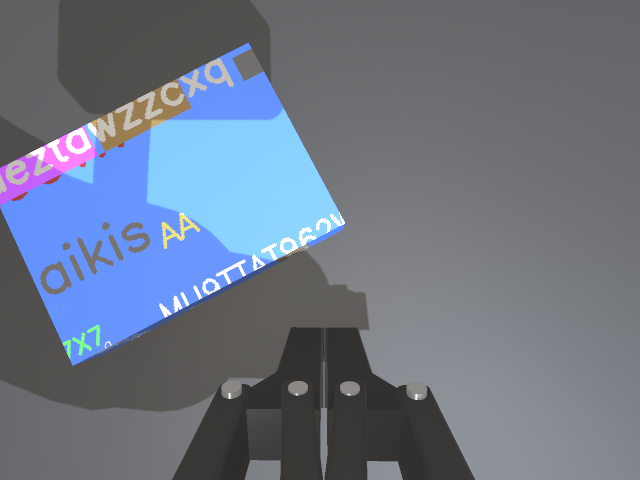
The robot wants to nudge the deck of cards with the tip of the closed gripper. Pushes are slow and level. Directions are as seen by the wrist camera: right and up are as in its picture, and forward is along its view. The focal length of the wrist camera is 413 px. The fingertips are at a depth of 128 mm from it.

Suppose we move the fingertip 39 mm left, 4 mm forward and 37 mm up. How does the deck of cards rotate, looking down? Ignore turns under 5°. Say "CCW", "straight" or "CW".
straight
